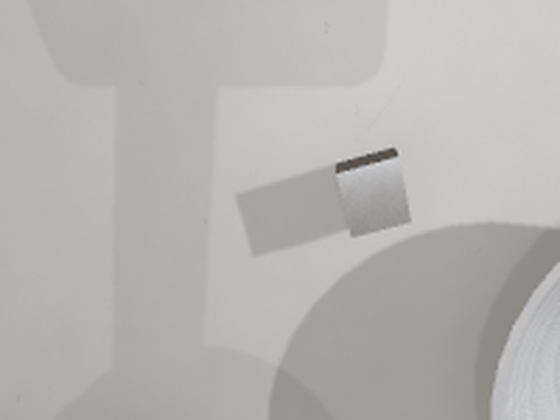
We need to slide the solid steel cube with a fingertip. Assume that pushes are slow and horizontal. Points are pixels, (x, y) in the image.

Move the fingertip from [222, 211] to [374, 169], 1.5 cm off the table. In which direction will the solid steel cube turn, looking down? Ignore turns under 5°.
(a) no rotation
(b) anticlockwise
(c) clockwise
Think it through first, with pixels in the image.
In the image, it goes mostly right.
The center of mass is at [373, 192].
The push's line passes above the center of mass.
Pushing right, above the center of mass, turns it clockwise.
Answer: c
